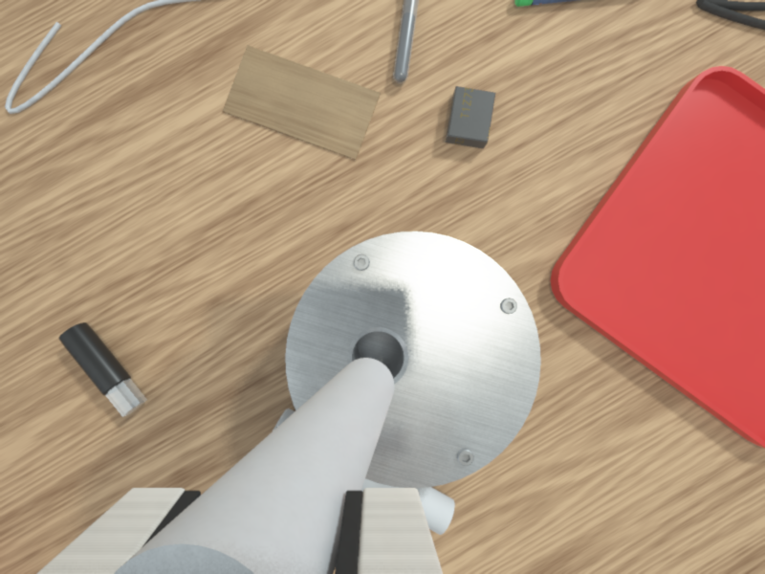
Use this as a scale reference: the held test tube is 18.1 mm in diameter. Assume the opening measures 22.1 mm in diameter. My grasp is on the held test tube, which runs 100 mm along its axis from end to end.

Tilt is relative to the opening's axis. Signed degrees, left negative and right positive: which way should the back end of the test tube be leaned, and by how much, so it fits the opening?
+6°
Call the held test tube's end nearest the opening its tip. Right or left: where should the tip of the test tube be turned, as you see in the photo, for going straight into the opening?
left
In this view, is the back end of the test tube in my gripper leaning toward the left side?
Yes
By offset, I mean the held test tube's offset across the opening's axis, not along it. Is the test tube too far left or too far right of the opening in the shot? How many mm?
Left, 3.2 mm
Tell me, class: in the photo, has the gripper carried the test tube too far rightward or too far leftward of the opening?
It has carried it too far leftward.
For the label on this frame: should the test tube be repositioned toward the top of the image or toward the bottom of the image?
Top
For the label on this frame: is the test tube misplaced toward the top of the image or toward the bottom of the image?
Bottom
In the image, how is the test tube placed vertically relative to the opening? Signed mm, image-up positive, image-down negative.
-3.2 mm
